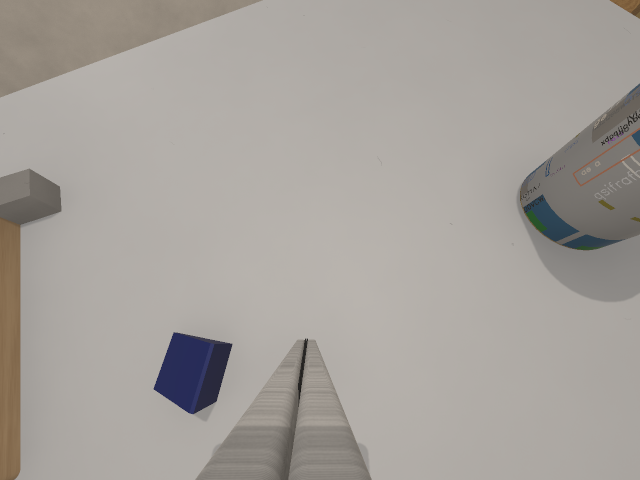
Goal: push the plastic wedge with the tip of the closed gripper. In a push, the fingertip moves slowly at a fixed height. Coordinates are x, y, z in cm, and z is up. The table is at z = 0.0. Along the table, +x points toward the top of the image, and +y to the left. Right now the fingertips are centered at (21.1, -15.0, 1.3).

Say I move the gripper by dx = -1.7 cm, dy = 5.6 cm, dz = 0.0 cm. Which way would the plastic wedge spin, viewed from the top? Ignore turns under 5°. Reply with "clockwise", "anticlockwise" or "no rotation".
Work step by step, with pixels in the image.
The push goes from (306, 350) to (200, 385).
In the image, it goes mostly left.
The center of mass is at (195, 368).
The push's line passes below the center of mass.
Pushing left, below the center of mass, turns it clockwise.
Answer: clockwise

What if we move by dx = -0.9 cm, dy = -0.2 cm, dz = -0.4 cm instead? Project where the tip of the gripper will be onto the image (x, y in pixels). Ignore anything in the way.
(311, 367)

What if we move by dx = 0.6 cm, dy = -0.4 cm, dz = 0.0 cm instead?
(313, 339)
